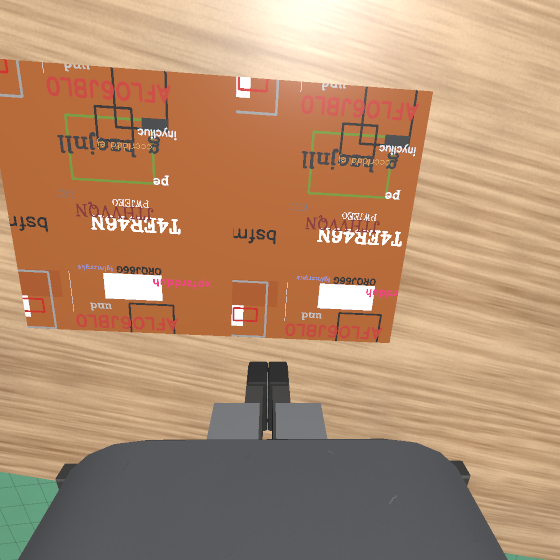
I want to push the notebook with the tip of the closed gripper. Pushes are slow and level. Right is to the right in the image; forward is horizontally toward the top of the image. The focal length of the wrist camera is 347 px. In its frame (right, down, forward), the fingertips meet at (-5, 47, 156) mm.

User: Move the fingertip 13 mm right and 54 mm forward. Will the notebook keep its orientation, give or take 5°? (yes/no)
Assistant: no
